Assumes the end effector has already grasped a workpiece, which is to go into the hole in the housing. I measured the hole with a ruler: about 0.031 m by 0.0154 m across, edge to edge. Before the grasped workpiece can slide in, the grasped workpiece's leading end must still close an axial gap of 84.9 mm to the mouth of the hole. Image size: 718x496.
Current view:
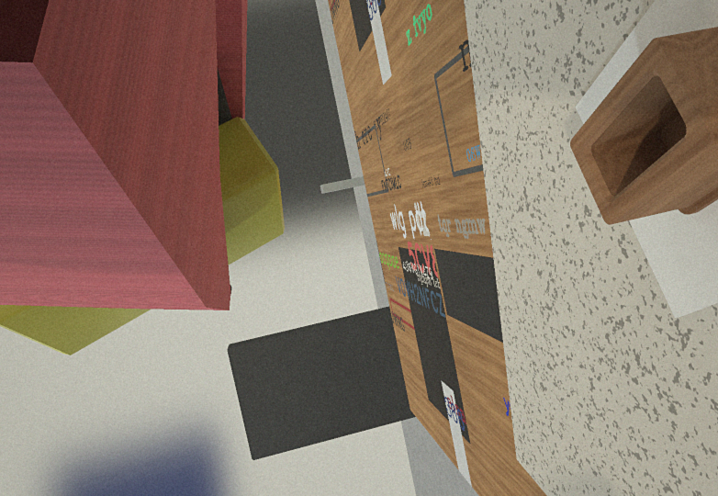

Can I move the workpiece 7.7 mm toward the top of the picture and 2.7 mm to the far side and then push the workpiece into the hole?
Not yet. That move goes the wrong way. Tilt the workpiece's tail end 17 degrees toward the top of the picture and 9 degrees to the far side, pivoting on its tip. Move the workpiece 7.7 mm toward the bottom of the picture and 2.7 mm to the far side. Then slide it straight in.
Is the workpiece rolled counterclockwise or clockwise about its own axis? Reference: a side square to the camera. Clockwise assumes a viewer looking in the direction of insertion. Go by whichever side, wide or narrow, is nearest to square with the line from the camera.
counterclockwise
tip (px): [266, 178]
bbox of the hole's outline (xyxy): [584, 72, 684, 199]
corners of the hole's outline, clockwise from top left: [651, 72], [684, 132], [608, 199], [584, 149]
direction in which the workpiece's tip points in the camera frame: [0.83, -0.50, 0.25]
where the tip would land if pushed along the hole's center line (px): [631, 107]
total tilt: 19 degrees
